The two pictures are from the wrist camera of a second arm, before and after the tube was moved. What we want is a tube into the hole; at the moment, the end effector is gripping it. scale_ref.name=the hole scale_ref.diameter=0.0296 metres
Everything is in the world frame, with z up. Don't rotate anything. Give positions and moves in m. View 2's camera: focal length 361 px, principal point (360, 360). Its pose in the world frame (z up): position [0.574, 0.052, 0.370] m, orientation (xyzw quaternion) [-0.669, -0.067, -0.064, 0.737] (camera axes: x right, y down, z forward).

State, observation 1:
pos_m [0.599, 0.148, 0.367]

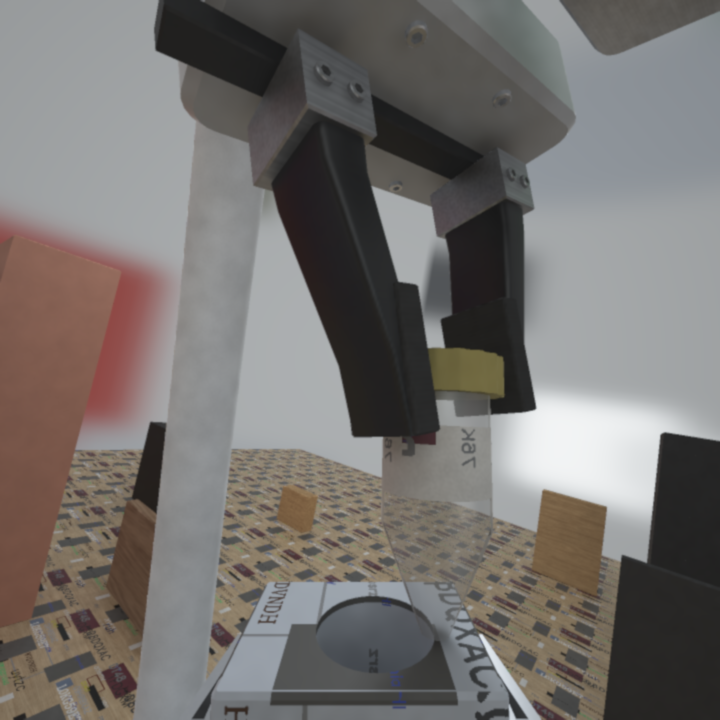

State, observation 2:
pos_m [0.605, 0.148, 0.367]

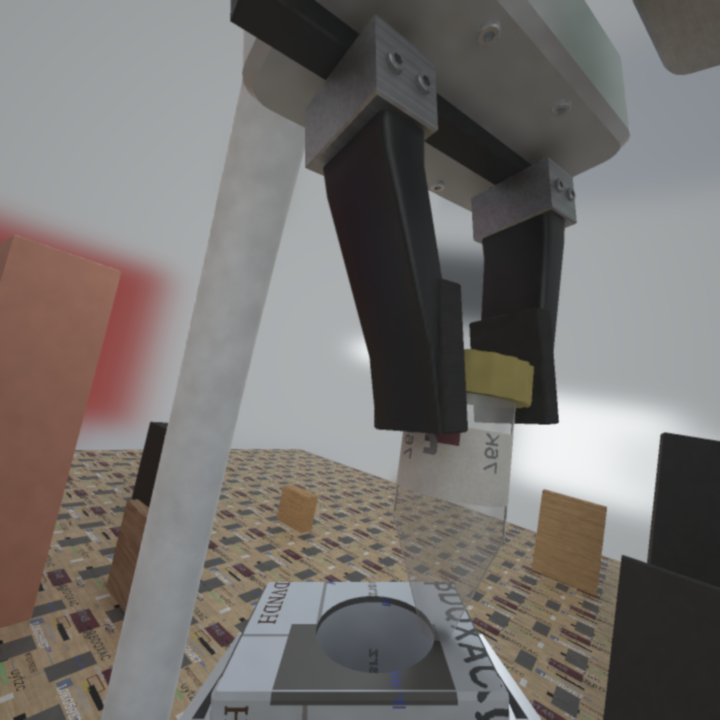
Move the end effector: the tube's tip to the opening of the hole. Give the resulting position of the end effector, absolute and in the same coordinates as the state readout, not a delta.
[0.591, 0.151, 0.364]
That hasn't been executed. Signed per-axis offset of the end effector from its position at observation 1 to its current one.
[0.006, 0.000, 0.000]
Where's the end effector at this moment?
[0.605, 0.148, 0.367]
